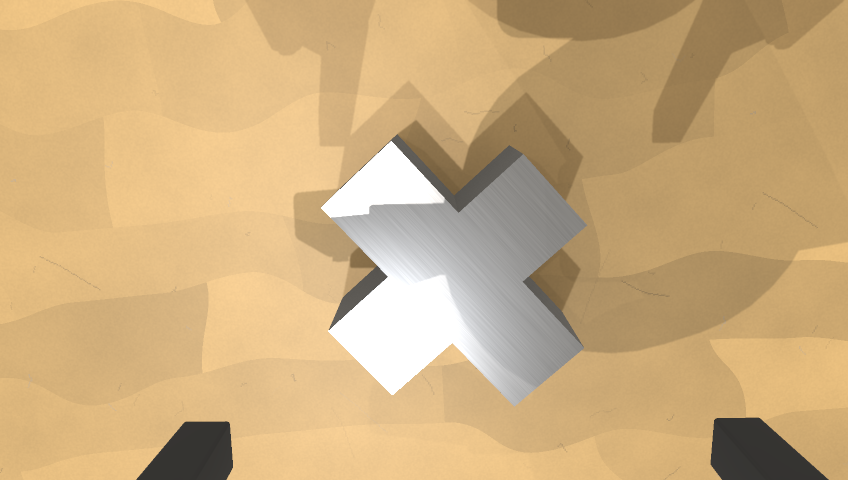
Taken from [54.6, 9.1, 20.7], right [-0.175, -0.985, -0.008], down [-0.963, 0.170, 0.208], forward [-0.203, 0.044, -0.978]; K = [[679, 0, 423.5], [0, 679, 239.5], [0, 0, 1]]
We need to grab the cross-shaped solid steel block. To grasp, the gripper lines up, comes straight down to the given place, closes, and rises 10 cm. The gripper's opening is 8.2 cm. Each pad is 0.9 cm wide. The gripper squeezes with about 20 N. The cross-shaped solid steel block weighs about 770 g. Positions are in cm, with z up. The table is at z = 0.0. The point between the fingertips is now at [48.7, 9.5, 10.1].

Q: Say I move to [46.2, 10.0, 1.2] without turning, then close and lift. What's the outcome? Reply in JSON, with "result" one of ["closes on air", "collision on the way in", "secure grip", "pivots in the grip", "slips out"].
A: {"result": "slips out"}
